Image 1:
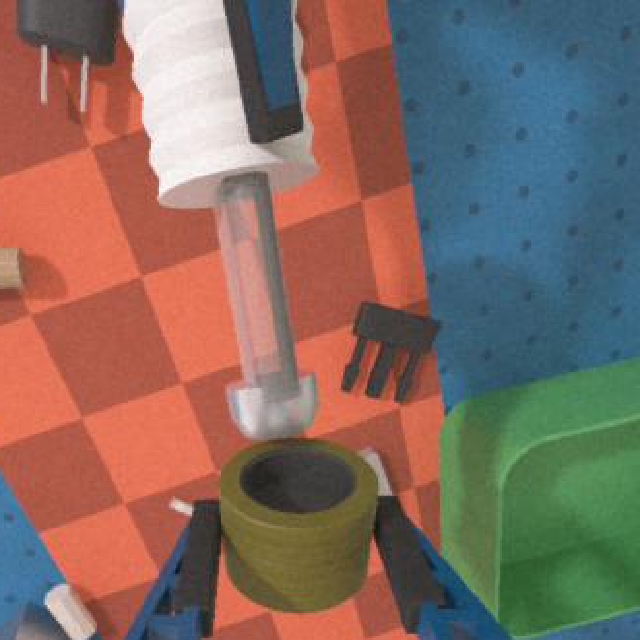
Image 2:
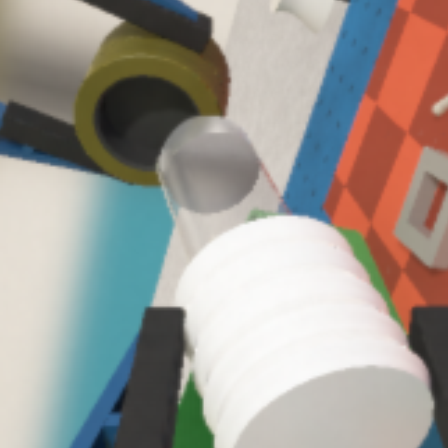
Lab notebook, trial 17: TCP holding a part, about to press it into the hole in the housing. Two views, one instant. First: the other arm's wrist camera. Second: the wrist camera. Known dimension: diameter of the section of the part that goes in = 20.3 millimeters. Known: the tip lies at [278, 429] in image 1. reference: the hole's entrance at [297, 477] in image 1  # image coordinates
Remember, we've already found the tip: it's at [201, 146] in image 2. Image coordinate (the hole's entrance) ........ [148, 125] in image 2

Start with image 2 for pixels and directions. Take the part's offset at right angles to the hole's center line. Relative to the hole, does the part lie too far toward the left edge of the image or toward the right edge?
It lies too far toward the right edge.

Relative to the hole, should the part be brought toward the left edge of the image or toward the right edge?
It should be brought toward the left edge.

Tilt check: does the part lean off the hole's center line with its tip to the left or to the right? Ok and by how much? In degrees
left, 18 deg

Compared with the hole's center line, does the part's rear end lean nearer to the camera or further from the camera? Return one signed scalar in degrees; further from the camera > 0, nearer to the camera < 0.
-5
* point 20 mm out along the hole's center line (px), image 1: [299, 392]
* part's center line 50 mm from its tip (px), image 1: [238, 191]
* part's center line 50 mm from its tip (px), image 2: [265, 290]
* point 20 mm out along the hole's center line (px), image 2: [133, 173]
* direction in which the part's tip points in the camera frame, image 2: [-0.25, -0.60, 0.76]
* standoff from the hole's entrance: 5.0 mm
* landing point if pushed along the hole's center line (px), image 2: [203, 135]
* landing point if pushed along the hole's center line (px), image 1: [278, 447]

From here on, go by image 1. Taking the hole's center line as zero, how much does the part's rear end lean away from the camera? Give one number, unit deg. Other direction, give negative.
+16

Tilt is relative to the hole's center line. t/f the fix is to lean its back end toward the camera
true

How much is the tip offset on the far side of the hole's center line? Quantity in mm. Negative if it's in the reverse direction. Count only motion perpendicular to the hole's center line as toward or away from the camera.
+11.9

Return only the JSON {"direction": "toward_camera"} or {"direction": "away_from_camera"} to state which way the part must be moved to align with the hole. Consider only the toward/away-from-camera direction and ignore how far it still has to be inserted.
{"direction": "toward_camera"}
